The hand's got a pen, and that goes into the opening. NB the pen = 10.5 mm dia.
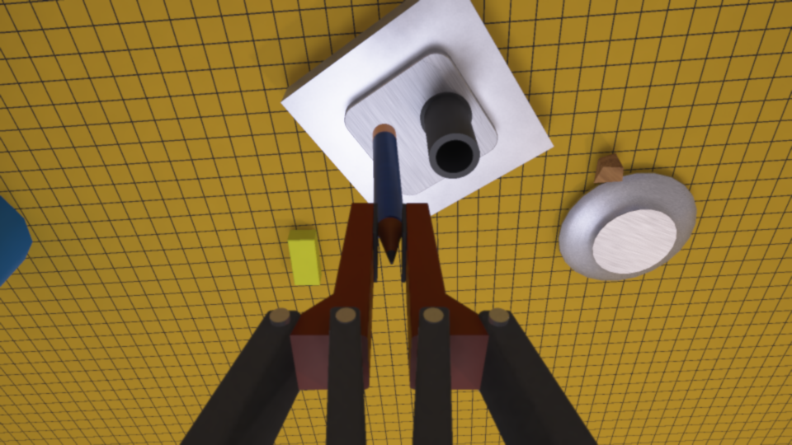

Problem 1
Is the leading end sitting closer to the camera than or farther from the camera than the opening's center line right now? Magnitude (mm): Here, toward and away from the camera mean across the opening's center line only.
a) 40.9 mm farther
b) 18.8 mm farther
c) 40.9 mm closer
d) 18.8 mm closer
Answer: d
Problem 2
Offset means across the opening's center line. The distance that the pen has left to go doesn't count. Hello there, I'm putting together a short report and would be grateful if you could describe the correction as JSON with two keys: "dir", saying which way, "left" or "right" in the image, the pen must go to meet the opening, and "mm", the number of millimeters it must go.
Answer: {"dir": "right", "mm": 30.7}
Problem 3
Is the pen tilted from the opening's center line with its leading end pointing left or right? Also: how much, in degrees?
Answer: 2° left
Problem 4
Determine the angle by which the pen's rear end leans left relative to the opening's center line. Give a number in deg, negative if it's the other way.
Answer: -2
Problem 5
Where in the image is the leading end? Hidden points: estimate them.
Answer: (384, 133)
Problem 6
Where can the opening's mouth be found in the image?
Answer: (454, 156)
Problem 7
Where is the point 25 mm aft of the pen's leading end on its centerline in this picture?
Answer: (385, 160)
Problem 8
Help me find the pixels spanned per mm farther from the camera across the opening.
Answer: 1.9
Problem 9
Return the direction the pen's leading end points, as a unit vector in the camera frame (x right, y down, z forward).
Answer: [-0.04, -0.58, 0.81]
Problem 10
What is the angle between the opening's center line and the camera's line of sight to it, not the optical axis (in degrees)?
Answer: 29
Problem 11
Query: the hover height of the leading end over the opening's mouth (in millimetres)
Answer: 6.0
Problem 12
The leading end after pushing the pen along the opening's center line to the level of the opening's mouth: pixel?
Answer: (384, 127)
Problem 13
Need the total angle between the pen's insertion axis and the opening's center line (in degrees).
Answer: 2
